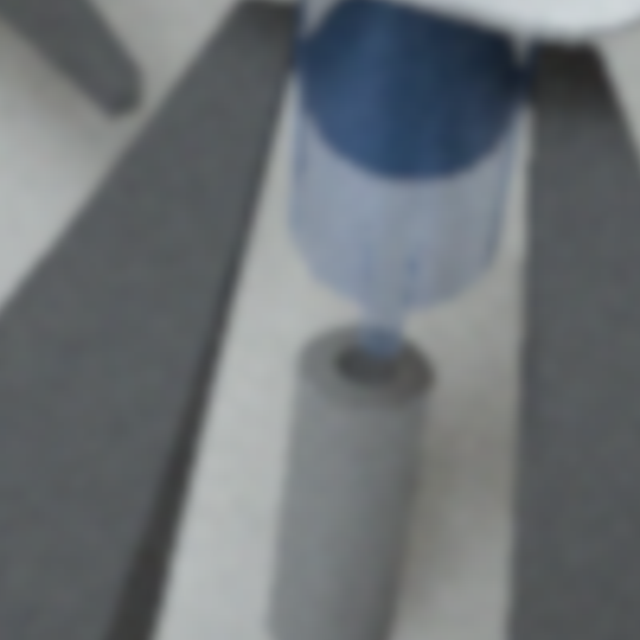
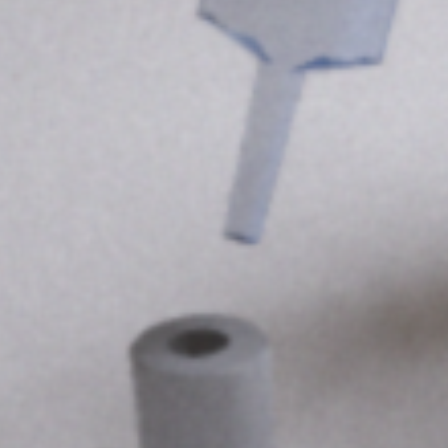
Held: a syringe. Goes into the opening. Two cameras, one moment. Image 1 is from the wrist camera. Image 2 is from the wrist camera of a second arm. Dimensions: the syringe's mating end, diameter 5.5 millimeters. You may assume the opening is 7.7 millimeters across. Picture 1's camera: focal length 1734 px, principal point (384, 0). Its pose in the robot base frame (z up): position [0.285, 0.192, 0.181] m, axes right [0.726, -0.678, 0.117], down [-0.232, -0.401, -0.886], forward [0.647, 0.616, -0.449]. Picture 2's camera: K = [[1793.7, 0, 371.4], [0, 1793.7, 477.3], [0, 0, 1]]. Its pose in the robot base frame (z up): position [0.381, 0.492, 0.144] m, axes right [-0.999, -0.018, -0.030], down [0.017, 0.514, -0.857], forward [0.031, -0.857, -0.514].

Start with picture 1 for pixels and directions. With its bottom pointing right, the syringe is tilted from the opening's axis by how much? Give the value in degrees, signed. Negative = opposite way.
0.8
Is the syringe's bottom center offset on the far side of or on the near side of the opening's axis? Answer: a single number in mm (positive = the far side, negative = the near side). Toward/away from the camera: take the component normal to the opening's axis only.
-8.0
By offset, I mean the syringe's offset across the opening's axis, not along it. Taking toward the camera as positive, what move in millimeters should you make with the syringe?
-8.0 mm
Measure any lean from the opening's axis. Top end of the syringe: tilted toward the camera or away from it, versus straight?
Toward
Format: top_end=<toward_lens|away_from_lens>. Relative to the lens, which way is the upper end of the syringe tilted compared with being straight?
top_end=toward_lens
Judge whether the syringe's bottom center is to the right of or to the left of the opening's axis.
right
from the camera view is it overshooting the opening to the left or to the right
to the right
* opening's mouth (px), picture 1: (366, 365)
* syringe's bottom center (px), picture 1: (380, 339)
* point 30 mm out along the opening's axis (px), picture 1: (396, 152)
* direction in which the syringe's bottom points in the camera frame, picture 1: [-0.06, 0.67, 0.74]
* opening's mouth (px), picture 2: (198, 342)
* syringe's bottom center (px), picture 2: (240, 239)
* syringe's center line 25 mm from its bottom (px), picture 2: (292, 27)
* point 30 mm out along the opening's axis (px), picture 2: (176, 96)
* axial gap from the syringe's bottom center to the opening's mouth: 10.3 mm
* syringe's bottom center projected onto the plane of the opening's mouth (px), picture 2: (246, 318)
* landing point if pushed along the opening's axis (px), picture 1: (370, 411)
